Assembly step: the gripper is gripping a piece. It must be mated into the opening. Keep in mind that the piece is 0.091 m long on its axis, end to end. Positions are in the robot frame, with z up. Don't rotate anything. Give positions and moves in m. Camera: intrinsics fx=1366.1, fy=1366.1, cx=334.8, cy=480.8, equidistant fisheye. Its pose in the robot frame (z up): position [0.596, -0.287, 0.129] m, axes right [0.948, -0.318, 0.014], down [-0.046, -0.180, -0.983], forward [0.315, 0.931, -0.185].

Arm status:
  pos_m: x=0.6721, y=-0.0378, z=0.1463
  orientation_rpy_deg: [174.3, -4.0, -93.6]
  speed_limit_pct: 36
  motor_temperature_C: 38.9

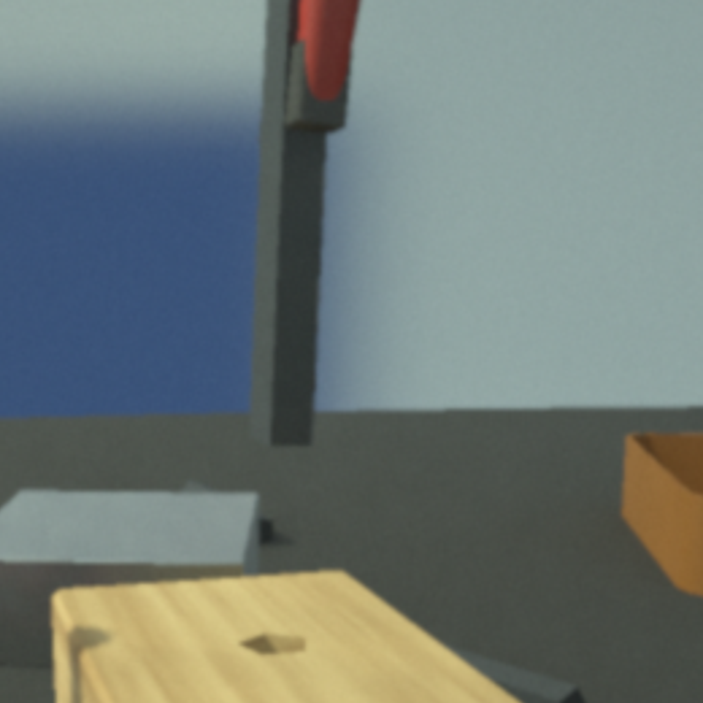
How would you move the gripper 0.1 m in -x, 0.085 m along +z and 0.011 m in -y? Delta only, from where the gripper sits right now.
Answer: x=-0.1000, y=-0.0110, z=0.0850
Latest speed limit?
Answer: 36%
